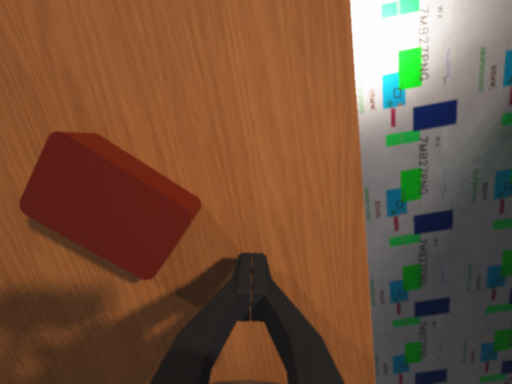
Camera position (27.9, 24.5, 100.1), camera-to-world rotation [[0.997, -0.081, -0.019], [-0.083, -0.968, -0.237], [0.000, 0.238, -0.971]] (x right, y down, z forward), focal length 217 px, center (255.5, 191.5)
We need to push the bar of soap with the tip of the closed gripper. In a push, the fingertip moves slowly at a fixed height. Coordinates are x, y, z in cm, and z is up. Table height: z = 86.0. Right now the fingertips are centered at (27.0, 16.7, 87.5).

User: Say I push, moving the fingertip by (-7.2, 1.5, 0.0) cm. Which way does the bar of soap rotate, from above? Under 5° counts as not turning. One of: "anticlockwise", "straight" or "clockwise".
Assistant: clockwise

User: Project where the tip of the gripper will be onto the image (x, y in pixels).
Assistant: (136, 251)

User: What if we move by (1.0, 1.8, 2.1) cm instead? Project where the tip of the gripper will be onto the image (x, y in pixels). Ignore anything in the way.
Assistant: (266, 254)
